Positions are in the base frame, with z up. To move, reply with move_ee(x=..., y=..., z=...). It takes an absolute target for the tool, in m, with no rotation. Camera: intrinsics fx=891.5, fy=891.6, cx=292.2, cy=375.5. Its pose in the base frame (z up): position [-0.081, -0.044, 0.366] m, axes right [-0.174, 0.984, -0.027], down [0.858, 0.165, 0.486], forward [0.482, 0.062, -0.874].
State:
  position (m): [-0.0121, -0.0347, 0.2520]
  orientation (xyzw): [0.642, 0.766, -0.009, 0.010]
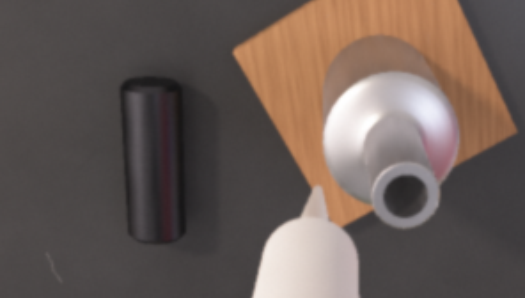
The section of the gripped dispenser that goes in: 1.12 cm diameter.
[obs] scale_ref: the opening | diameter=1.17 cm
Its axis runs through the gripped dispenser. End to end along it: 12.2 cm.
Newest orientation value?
[0.642, 0.766, -0.009, 0.010]
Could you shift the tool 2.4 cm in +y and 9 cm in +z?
move_ee(x=-0.0121, y=-0.0107, z=0.3420)
